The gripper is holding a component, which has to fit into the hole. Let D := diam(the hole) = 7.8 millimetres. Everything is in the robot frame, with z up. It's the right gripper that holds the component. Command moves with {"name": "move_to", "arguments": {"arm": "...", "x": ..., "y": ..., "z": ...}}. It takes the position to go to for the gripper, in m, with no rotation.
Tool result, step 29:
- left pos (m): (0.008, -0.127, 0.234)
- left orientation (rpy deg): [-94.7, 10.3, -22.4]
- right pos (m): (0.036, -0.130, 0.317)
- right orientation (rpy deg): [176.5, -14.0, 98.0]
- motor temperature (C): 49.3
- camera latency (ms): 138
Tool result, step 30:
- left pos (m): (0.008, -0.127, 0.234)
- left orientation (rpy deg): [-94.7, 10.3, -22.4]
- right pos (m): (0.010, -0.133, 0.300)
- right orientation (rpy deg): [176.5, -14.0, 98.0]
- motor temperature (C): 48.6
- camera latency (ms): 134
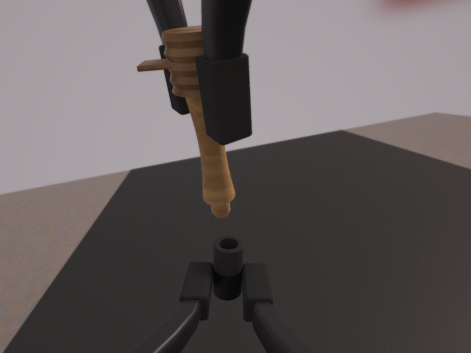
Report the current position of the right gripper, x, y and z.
(0.010, -0.133, 0.300)

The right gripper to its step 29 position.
{"name": "move_to", "arguments": {"arm": "right", "x": 0.036, "y": -0.130, "z": 0.317}}

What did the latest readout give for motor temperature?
48.6 C
